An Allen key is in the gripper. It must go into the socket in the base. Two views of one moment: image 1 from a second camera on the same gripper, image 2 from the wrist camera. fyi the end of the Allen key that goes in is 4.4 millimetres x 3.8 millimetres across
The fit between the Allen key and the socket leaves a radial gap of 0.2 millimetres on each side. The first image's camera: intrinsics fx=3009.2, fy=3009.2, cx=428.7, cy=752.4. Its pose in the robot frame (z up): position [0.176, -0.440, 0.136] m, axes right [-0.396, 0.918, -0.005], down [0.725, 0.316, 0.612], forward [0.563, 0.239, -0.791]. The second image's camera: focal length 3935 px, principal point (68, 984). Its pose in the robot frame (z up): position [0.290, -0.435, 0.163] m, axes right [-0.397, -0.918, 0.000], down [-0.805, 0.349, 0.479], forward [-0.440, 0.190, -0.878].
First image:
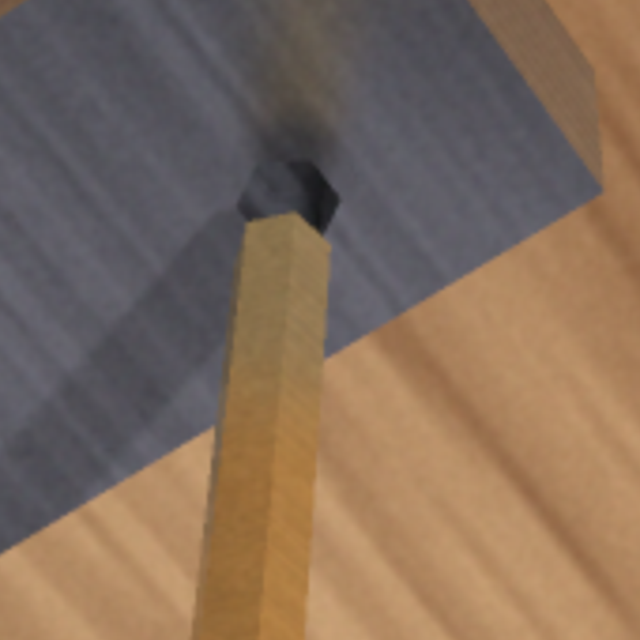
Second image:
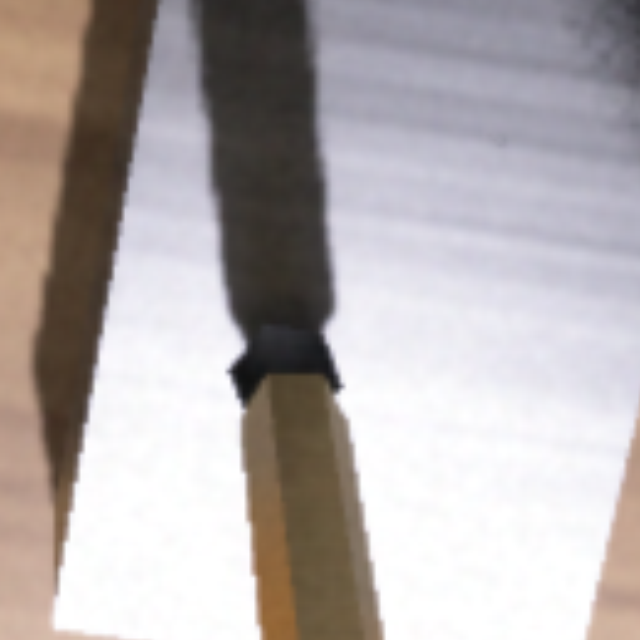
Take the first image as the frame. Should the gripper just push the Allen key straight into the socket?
No. Roll the Allen key 9 degrees clockwise, as seen from its tail end. Then slide it straight in.
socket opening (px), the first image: (288, 203)
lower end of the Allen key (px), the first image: (282, 251)
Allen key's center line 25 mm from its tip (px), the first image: (253, 576)
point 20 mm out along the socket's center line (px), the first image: (267, 437)
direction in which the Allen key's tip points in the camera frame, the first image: [0.01, -0.62, 0.79]
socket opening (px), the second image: (285, 378)
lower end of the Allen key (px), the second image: (293, 419)
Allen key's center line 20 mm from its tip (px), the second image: (319, 620)
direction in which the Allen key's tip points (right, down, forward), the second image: [0.00, -0.47, 0.88]
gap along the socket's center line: 4.7 mm
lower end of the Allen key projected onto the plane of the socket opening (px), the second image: (287, 378)
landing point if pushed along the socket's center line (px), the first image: (287, 202)
